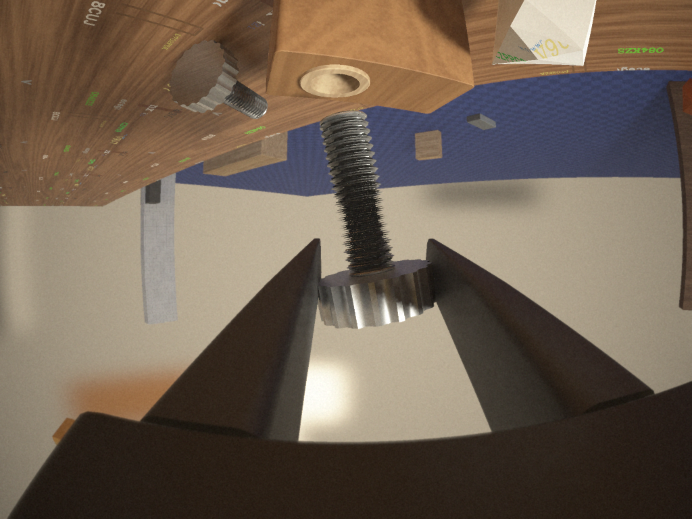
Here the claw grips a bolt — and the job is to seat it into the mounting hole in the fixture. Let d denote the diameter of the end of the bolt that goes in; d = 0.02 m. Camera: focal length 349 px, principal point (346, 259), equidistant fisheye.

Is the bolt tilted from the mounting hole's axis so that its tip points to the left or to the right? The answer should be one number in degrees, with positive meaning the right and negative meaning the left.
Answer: -11
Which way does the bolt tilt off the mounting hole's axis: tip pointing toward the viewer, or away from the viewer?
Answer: toward
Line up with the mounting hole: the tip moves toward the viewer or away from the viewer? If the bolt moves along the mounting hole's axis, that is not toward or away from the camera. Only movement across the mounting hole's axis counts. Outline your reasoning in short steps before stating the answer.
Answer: Tip at (342, 118), mounting hole at (334, 84)
Gap along the axis ≈ 17.4 mm
Pushed straight in, it lands at (342, 80)
Its miss has a component of 3.9 px toward the viewer
Scale that way ≈ 0.99 px/mm
Offset = 3.9 / 0.99 = 3.9 mm
Final answer: away
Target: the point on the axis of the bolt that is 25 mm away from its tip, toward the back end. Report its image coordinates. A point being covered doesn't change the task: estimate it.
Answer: (354, 176)
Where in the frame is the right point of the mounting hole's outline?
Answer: (359, 84)
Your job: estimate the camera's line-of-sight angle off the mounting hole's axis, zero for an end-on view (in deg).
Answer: 65
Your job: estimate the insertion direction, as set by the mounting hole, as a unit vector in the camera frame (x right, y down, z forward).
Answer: [0.00, -1.00, -0.06]
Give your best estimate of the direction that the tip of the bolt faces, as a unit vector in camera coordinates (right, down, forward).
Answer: [-0.19, -0.98, -0.10]
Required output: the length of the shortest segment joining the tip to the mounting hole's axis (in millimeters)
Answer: 5.2
